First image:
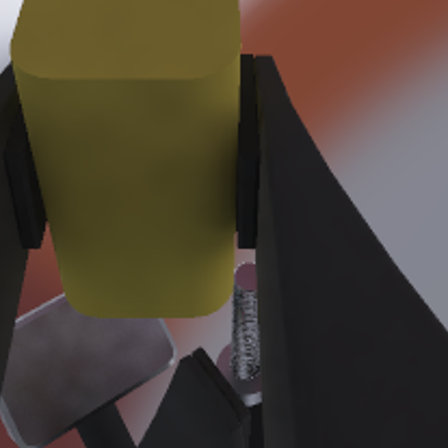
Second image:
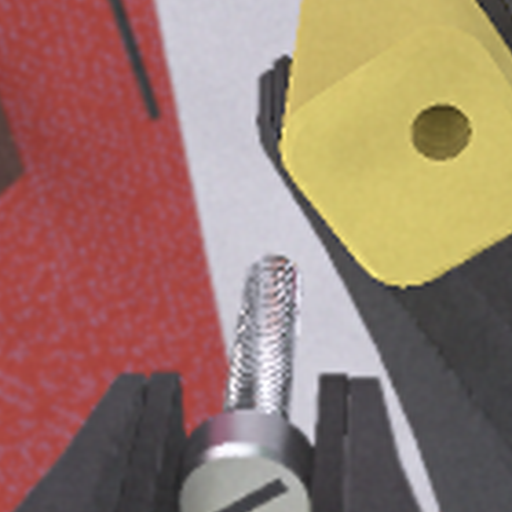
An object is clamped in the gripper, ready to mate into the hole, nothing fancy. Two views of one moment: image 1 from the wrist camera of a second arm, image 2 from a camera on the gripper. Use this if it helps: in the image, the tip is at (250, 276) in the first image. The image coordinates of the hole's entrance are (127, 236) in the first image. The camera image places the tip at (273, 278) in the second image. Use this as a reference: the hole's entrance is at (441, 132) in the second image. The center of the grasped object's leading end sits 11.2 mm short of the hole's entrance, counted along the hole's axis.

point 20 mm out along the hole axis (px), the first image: (137, 318)
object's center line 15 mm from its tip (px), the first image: (247, 332)
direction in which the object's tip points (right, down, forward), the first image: [0.00, -0.75, -0.67]
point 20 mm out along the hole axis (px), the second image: (451, 242)
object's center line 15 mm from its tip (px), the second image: (260, 378)
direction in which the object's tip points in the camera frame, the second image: [0.01, -0.58, 0.82]
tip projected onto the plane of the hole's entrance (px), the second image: (281, 217)
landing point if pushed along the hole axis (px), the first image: (252, 227)
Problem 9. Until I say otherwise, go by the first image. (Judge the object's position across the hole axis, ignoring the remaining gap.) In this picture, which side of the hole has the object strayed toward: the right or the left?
It has strayed toward the right.
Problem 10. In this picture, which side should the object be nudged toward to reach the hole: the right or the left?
It should be nudged toward the left.
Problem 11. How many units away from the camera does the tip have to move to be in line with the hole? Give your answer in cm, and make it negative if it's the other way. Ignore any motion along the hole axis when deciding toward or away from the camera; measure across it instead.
-0.05
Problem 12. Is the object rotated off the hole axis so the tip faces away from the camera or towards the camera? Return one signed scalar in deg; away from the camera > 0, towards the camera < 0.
0.0
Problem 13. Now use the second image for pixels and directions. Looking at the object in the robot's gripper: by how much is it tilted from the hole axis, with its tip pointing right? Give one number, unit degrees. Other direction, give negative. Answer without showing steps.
0.0
